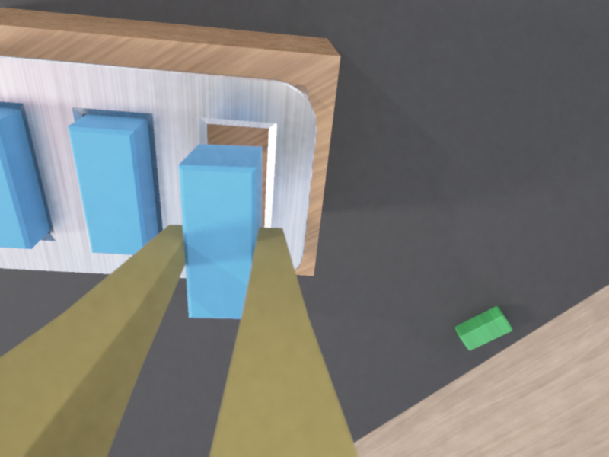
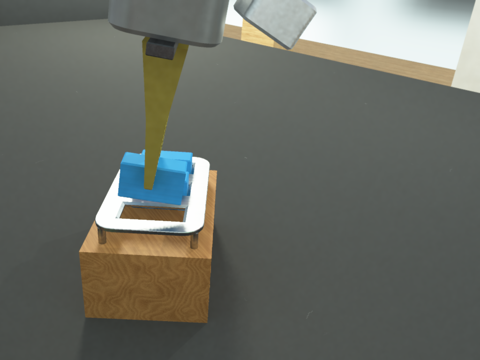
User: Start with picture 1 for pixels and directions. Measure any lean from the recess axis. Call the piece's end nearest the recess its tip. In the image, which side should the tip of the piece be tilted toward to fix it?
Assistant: Left
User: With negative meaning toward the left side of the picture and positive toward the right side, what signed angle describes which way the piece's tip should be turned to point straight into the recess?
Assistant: -2°
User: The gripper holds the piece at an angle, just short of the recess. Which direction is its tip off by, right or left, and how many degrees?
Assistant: Right, 2 degrees
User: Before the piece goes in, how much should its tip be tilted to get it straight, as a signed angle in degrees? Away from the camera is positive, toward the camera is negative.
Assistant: -7°
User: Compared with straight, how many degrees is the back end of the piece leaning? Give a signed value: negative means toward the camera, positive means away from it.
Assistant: -7°
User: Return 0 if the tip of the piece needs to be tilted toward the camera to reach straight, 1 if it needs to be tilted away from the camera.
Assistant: 0
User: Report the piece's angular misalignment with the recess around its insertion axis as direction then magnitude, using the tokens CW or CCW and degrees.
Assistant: CCW 2
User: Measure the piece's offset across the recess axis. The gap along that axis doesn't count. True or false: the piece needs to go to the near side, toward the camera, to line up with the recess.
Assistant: True
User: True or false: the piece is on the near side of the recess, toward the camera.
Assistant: False
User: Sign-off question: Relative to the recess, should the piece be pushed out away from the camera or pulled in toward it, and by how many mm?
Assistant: In toward the camera, 1.3 mm
